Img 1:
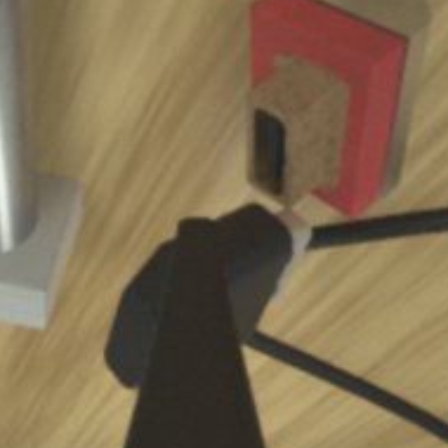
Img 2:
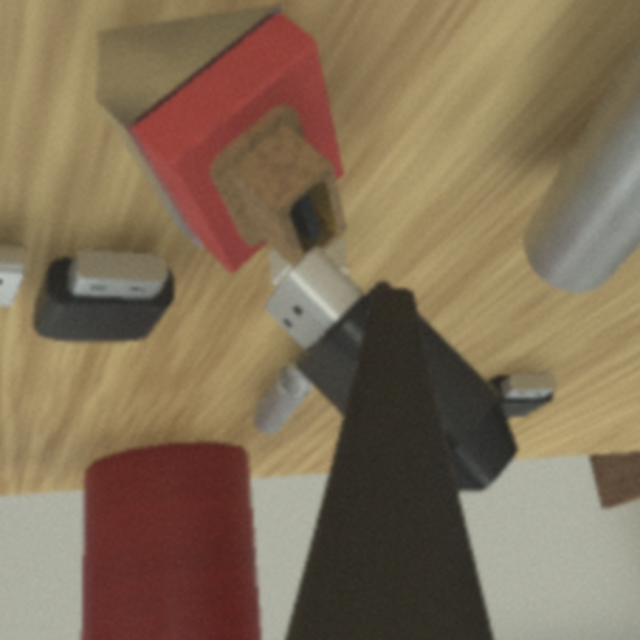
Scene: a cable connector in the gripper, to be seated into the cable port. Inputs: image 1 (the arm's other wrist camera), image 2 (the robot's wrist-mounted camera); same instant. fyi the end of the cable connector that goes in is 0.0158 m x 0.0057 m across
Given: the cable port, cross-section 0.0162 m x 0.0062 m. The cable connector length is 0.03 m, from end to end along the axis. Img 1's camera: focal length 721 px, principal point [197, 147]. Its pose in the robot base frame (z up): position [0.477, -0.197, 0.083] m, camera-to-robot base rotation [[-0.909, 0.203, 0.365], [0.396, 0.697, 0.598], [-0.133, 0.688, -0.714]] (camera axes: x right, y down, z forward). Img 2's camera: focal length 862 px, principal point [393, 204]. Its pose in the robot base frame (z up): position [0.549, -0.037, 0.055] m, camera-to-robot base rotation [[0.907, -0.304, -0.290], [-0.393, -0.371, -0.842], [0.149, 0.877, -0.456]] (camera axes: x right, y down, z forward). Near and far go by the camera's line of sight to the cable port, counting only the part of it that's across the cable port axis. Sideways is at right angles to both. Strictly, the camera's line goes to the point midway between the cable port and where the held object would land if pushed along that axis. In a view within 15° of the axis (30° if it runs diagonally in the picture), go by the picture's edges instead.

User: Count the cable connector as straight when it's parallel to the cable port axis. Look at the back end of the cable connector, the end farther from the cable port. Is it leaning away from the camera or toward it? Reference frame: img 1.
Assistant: Toward it

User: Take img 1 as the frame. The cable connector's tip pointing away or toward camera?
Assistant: away

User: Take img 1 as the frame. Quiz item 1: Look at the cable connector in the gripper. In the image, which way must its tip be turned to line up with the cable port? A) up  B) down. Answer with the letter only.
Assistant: A

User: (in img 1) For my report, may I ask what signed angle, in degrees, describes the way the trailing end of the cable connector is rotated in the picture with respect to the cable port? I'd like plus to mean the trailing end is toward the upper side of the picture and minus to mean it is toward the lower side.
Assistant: +10°

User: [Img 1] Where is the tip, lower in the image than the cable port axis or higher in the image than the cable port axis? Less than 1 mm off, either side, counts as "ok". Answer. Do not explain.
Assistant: Lower

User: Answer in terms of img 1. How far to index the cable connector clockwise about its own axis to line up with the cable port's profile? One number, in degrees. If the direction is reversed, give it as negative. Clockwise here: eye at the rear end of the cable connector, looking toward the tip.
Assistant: -7

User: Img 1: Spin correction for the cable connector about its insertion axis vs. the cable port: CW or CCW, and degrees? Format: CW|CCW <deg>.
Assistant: CCW 7
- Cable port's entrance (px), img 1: [269, 153]
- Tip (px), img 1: [282, 253]
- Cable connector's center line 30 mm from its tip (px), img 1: [129, 339]
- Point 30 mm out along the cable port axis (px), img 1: [120, 273]
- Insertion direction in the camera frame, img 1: [0.70, -0.52, 0.49]
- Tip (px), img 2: [288, 277]
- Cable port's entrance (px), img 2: [314, 221]
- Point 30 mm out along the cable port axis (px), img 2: [490, 380]
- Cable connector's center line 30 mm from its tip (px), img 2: [478, 468]
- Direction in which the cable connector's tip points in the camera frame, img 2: [-0.71, -0.71, 0.04]
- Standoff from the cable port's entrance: 7.3 mm
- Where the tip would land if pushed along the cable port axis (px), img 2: [246, 237]
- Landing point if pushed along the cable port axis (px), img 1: [313, 225]

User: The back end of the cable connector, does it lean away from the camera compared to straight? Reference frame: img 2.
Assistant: Yes

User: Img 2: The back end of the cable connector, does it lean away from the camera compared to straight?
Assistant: Yes
